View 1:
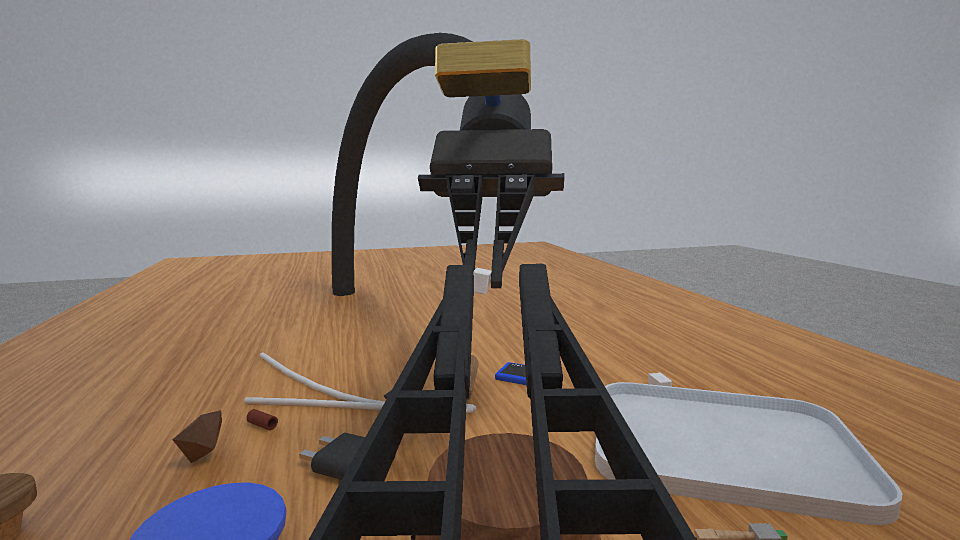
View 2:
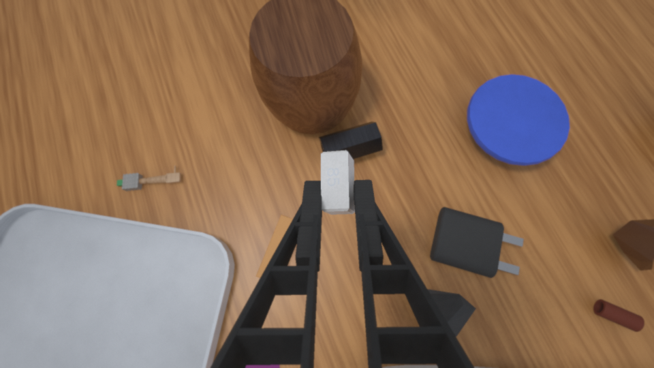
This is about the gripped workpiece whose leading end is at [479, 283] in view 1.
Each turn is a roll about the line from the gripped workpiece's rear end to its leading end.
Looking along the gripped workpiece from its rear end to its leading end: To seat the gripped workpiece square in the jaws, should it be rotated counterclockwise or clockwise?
Clockwise
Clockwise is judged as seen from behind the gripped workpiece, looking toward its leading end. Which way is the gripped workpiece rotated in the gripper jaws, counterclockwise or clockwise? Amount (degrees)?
Counterclockwise, 12°
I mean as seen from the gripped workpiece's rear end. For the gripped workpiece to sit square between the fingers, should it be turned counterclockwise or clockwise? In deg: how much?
Clockwise, 12°
